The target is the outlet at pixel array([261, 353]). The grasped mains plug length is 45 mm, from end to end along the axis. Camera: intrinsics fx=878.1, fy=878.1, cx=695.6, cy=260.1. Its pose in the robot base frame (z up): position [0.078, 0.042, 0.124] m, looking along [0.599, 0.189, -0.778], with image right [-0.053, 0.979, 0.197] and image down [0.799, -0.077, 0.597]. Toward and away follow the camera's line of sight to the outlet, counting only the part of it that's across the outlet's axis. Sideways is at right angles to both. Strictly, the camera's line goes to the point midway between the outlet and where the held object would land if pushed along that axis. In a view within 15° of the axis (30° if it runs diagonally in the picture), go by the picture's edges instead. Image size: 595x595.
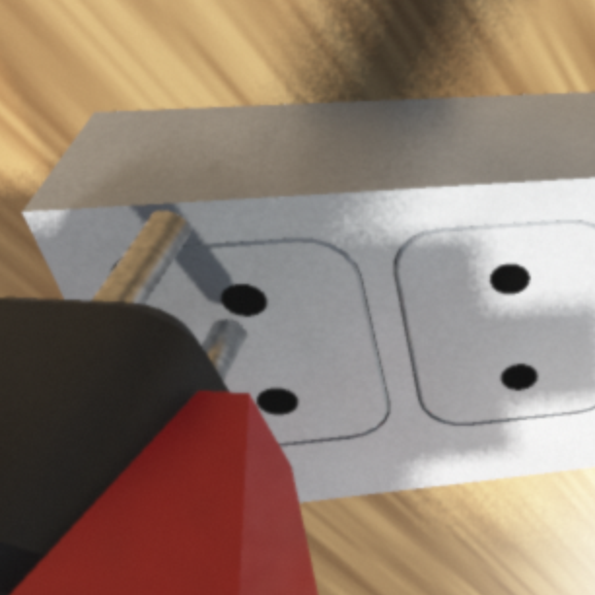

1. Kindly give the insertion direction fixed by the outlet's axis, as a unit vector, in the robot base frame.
[0.00, 0.00, -1.00]

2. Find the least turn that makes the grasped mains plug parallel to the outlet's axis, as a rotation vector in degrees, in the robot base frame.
[-13, -9, 0]

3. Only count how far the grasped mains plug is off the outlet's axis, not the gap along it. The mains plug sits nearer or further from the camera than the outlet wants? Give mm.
Nearer, 13.7 mm.

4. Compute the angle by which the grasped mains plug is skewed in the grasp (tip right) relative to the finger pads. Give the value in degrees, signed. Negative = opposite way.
0

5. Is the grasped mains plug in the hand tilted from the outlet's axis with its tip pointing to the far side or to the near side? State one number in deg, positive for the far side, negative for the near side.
-14

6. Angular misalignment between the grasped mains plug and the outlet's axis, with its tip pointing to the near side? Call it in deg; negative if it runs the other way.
14

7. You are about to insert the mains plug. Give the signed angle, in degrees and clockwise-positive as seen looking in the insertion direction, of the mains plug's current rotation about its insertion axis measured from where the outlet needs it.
-3°

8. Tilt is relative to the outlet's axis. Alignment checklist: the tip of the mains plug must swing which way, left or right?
left

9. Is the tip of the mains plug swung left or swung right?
It's swung right.

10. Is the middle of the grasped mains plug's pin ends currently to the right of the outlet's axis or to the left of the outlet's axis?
Left

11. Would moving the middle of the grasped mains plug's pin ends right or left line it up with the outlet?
Right
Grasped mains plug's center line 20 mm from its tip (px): [123, 413]
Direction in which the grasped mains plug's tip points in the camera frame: [0.04, -0.71, 0.70]
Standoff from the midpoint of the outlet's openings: 3.7 mm
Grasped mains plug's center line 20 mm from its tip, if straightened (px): [158, 393]
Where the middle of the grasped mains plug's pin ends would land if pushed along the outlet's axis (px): [211, 260]
